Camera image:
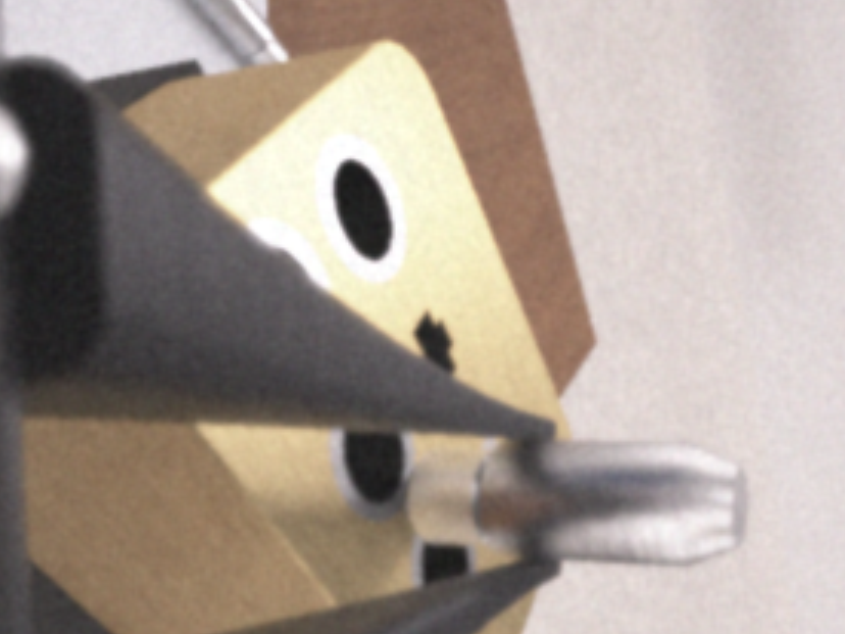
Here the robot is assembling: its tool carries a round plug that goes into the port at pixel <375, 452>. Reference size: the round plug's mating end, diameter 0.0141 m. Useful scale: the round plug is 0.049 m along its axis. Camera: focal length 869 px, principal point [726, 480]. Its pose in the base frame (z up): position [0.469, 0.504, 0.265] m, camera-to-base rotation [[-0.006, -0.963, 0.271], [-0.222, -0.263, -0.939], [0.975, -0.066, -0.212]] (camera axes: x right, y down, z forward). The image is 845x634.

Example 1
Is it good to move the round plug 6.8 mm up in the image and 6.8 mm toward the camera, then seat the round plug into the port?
No. Swing the round plug's back end 5 deg up in the image, pivoting on its tip. Then make that move, and push it straight in.

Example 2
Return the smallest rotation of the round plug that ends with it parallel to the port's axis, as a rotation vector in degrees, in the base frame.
[-1, 5, 0]

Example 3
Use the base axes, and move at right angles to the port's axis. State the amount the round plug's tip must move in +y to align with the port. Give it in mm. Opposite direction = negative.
8.5

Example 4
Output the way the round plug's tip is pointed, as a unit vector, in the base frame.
[0.09, 0.02, -1.00]

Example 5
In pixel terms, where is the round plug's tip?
[423, 495]

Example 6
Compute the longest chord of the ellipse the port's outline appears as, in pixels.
104 px

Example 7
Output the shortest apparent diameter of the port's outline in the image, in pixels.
63 px

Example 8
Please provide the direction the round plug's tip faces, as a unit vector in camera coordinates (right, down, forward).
[-0.98, -0.03, 0.21]

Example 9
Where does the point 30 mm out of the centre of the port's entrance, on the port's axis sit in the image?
[571, 436]

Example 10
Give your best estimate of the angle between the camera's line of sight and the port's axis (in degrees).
56 deg

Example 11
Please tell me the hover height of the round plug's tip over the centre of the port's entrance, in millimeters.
2.8 mm

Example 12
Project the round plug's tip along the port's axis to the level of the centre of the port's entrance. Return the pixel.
[406, 496]

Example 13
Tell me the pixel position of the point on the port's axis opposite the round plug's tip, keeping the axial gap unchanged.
[392, 450]

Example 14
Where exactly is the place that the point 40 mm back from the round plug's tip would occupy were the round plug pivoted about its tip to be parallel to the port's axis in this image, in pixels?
[679, 477]
